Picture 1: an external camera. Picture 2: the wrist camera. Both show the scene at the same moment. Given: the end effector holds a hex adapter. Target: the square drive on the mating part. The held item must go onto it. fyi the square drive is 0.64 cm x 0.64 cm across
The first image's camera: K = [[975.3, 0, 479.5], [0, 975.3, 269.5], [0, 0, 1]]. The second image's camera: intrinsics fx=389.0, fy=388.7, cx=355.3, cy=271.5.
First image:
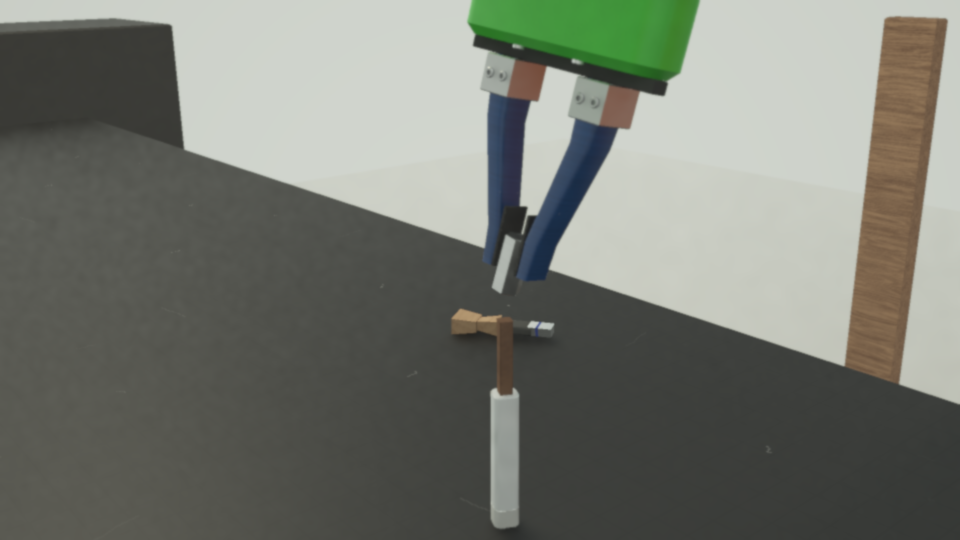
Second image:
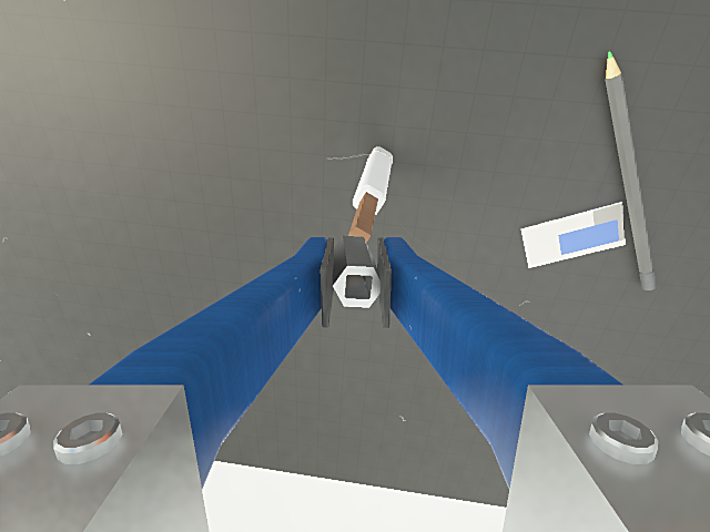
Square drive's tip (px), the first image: x=504, y=319
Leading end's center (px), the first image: x=505, y=290
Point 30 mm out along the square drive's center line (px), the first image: x=504, y=256
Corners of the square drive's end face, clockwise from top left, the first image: x=496, y=317, x=509, y=316, x=513, y=321, x=500, y=322
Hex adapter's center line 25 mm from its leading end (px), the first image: x=519, y=239
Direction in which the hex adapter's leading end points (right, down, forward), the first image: [-0.24, 0.91, 0.33]
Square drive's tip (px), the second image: x=358, y=237
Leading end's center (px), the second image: x=351, y=253
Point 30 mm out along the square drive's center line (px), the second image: x=346, y=283
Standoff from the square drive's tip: 14 mm
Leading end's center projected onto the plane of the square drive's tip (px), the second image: x=356, y=234
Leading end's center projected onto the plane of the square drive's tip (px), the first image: x=505, y=318
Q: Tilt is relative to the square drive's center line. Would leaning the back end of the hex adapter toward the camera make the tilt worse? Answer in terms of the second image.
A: Yes
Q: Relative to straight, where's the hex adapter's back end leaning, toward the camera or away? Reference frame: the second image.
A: It's leaning toward the camera.
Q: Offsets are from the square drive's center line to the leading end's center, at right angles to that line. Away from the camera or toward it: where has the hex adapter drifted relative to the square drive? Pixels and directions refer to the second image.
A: Toward it
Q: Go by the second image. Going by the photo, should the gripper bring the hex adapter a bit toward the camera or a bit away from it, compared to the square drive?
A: A bit away from the camera, 1 mm.
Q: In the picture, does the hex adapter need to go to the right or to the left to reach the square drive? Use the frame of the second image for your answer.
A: It needs to go to the right.
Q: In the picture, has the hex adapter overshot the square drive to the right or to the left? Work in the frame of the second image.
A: It has overshot to the left.
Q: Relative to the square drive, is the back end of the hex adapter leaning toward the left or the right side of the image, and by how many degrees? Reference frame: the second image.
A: Toward the right side, 9 degrees
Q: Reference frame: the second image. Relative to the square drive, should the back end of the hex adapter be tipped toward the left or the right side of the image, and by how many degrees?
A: Toward the left side, 9 degrees
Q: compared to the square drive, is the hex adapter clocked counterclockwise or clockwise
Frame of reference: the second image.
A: counterclockwise
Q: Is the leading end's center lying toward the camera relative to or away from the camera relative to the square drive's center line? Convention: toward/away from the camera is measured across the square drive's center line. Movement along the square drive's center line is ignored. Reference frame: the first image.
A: Away
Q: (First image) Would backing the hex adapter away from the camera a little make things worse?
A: Yes
